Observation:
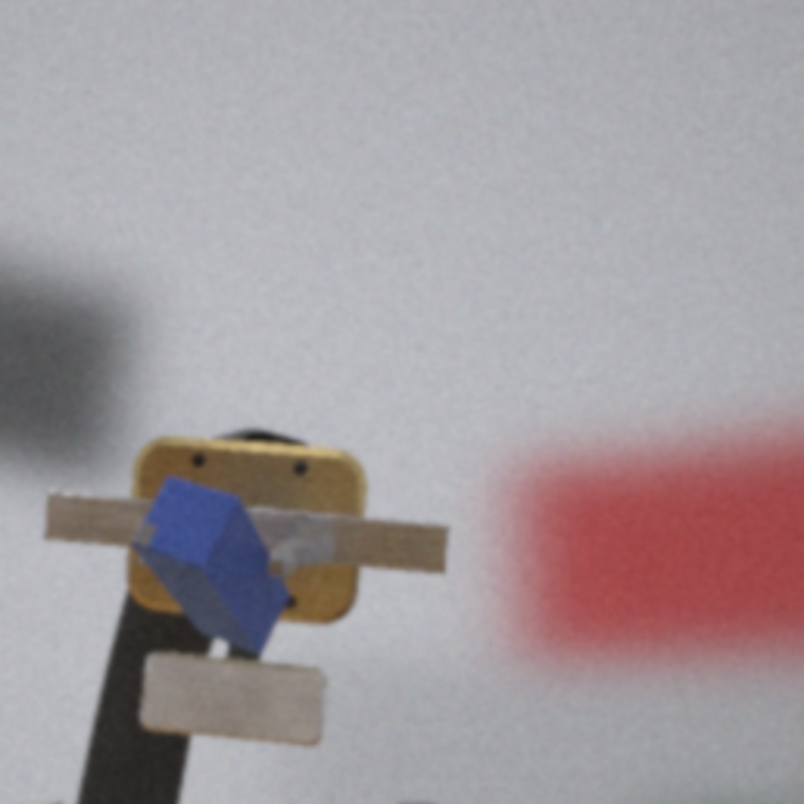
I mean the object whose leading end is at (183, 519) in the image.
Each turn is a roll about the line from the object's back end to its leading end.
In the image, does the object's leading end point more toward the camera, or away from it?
Toward

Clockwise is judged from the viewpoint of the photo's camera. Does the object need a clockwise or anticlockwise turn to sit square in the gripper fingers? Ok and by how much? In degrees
Anticlockwise, 19.8°
